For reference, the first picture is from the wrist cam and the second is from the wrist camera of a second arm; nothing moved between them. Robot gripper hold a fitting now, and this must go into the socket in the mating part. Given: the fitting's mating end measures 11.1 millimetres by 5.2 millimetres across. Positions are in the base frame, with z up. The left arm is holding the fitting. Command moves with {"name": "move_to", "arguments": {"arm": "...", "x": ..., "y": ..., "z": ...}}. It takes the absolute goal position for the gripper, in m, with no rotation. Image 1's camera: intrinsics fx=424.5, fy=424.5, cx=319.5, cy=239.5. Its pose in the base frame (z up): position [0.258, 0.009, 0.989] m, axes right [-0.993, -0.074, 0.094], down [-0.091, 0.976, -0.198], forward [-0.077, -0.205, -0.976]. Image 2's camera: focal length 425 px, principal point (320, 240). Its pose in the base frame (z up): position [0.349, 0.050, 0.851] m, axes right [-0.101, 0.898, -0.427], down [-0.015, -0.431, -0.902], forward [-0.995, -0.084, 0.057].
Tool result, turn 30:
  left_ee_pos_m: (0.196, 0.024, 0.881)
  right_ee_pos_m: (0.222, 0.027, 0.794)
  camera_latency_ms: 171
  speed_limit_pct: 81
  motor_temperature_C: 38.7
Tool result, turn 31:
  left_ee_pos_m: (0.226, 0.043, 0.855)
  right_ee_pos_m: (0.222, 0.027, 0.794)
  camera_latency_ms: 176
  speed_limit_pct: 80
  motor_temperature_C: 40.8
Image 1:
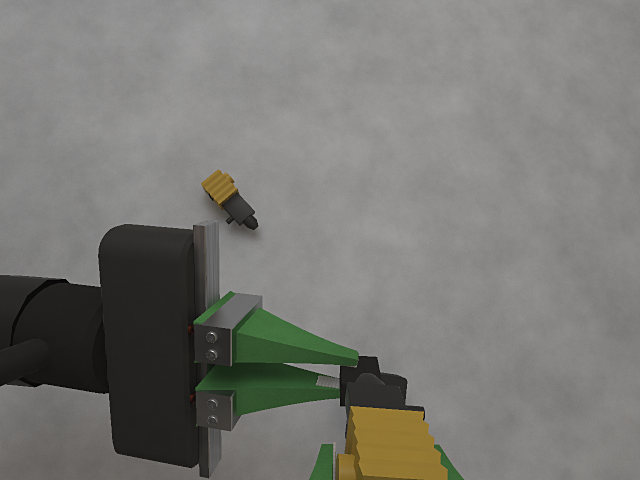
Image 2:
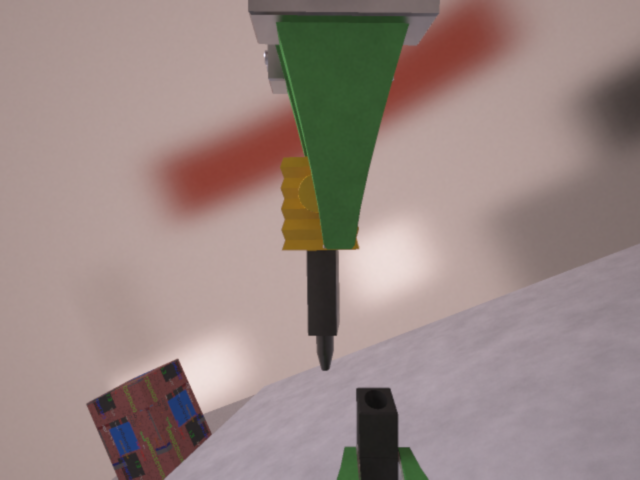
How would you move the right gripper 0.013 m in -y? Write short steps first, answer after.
Now at (0.222, 0.027, 0.794)
Move by (0.000, -0.013, 0.000)
x: 0.222 + 0.000 = 0.222
y: 0.027 - 0.013 = 0.014
z: 0.794 + 0.000 = 0.794
=> {"name": "move_to", "arguments": {"arm": "right", "x": 0.222, "y": 0.014, "z": 0.794}}
